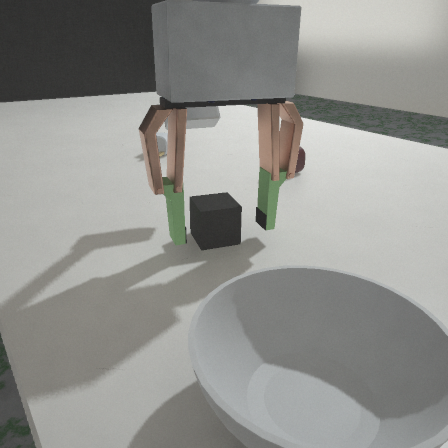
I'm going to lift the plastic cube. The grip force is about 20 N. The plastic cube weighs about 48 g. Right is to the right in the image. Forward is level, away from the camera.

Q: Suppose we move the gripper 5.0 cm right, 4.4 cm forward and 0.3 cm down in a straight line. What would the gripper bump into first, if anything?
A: The plastic cube
